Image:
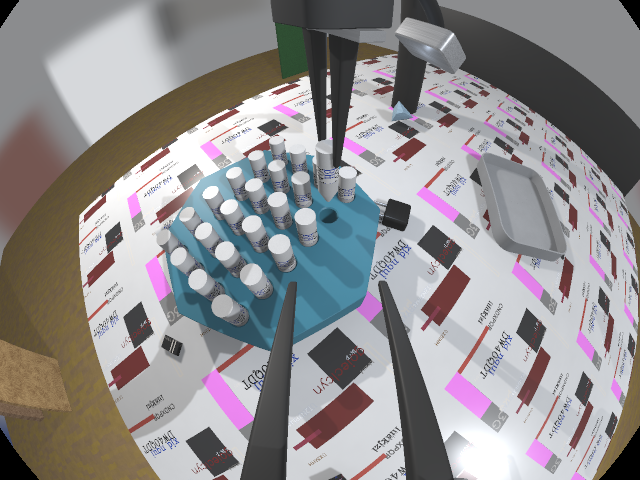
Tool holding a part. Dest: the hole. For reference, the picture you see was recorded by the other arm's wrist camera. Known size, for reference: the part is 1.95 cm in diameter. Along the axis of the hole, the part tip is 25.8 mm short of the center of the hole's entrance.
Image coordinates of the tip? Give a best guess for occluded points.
[328, 200]
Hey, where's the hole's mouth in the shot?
[328, 215]
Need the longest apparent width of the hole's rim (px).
18 px
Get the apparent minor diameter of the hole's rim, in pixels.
15 px
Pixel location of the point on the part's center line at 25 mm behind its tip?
[328, 183]
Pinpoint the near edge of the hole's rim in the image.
[328, 222]
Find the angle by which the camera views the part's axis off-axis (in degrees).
39.3°
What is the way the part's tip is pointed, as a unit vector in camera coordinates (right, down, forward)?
[0.03, 0.54, 0.84]
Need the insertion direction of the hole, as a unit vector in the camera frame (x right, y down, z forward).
[0.04, 0.54, 0.84]
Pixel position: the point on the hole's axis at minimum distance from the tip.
[328, 200]
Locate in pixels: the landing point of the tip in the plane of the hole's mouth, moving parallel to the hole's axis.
[328, 214]
